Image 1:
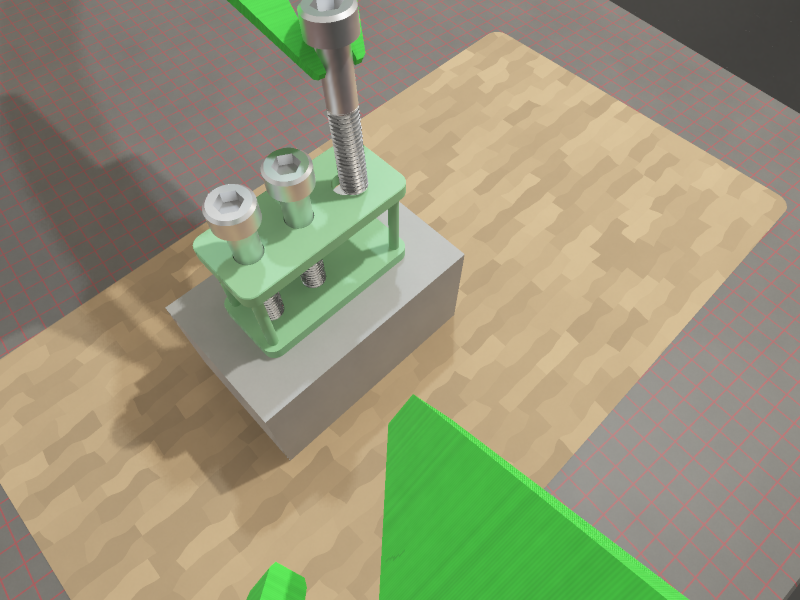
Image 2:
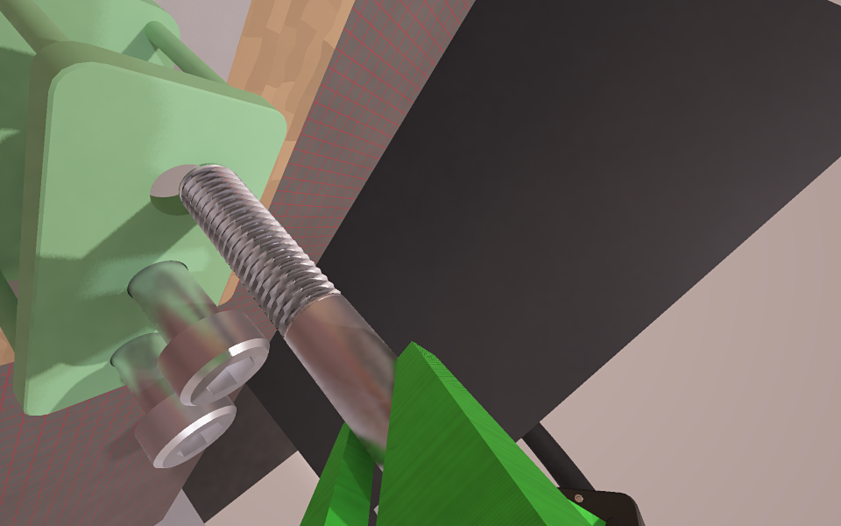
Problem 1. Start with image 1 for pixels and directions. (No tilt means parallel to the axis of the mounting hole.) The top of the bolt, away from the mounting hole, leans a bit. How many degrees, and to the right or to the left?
2° to the left

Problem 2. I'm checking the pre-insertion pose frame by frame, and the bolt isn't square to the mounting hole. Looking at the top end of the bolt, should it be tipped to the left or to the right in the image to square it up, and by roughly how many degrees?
To the right, about 2°

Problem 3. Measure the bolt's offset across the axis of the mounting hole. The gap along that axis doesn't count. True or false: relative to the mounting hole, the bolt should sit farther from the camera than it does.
True

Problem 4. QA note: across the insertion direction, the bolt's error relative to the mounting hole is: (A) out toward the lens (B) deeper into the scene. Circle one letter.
A

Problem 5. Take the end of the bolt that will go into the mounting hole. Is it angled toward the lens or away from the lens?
Toward the lens

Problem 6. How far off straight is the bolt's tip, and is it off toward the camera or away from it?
5°, toward the camera

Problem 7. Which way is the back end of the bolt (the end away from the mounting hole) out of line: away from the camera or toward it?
Away from the camera

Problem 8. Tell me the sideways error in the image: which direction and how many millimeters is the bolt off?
Right, 4 mm

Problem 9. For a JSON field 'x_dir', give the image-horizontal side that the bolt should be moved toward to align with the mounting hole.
left
